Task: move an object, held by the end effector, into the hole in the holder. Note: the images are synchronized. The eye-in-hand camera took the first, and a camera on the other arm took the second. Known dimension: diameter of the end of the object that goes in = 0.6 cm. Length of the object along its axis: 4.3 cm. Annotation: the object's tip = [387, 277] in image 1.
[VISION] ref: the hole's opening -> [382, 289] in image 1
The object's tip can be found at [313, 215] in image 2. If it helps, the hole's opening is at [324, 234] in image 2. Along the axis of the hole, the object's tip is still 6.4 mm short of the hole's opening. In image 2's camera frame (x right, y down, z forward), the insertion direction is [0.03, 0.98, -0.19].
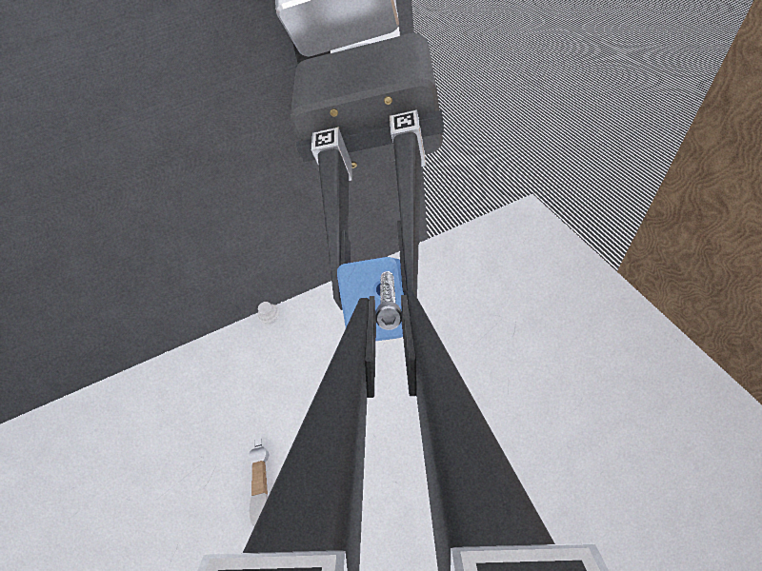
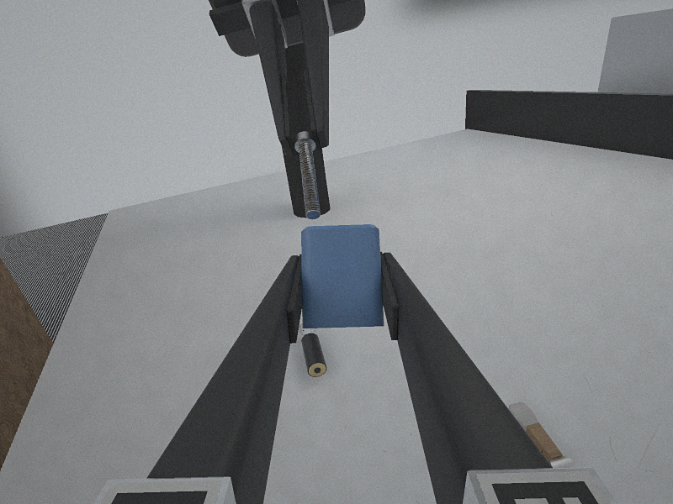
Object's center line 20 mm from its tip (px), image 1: [387, 294]
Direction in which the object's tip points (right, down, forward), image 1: [0.00, -0.36, 0.93]
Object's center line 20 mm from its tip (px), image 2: [308, 177]
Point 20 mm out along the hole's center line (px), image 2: [323, 187]
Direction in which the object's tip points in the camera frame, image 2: [0.12, 0.85, -0.51]
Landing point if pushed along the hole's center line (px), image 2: [313, 231]
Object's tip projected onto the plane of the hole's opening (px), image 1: [389, 277]
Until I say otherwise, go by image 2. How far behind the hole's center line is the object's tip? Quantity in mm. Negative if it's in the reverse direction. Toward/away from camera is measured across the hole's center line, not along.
-5.2
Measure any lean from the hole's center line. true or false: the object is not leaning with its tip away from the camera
true
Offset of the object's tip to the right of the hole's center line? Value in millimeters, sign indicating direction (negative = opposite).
-4.3
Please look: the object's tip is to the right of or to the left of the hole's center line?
Left
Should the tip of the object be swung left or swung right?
It should be swung left.
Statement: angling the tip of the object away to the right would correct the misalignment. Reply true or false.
false
